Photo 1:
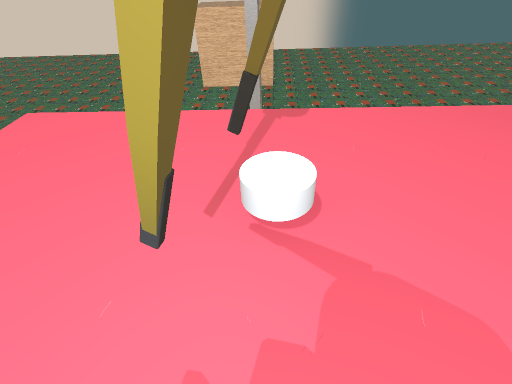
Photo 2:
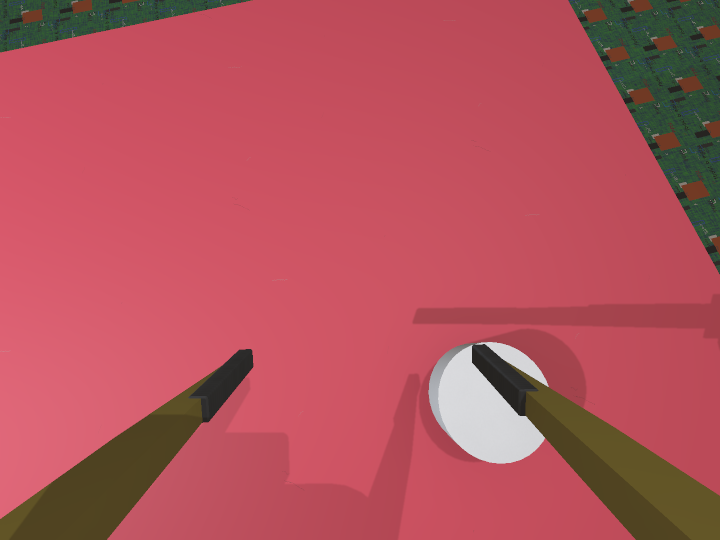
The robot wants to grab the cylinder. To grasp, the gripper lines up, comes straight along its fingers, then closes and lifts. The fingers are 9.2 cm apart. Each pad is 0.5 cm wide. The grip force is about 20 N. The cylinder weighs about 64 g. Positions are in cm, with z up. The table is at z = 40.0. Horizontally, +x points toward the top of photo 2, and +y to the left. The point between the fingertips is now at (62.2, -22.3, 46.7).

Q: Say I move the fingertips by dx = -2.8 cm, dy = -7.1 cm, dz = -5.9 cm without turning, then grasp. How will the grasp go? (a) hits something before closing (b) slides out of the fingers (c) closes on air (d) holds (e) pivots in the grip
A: d

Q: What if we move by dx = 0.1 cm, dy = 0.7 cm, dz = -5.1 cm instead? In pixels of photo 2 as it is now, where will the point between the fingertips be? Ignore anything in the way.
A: (350, 352)

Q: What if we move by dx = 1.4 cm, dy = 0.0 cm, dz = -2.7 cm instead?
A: (362, 325)

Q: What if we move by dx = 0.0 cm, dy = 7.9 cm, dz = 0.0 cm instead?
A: (176, 356)

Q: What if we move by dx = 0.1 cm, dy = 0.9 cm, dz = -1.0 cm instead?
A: (342, 352)
